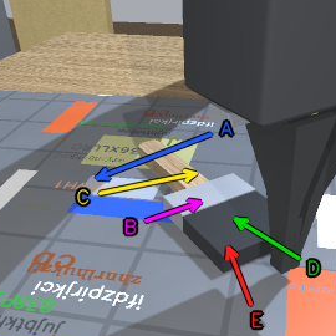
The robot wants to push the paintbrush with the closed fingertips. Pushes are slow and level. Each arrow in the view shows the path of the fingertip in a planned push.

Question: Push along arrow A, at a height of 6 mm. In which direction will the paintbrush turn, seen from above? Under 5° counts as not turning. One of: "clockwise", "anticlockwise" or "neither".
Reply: anticlockwise
